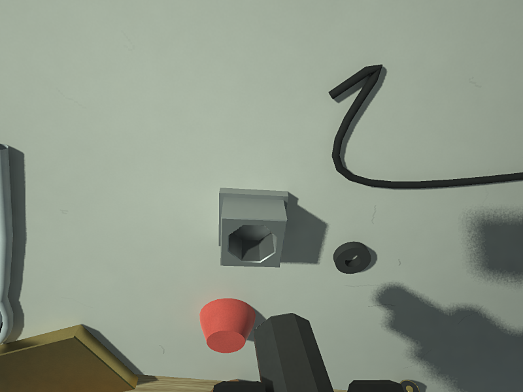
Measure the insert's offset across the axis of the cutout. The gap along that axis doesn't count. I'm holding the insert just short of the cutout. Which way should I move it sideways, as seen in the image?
Left.

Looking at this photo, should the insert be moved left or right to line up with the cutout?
It should be moved left.

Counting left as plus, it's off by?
-8.2 mm

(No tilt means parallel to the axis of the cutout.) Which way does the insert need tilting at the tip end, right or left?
Right

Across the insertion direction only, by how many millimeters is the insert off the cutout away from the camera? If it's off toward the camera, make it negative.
+4.4 mm

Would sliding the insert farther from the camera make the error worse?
Yes
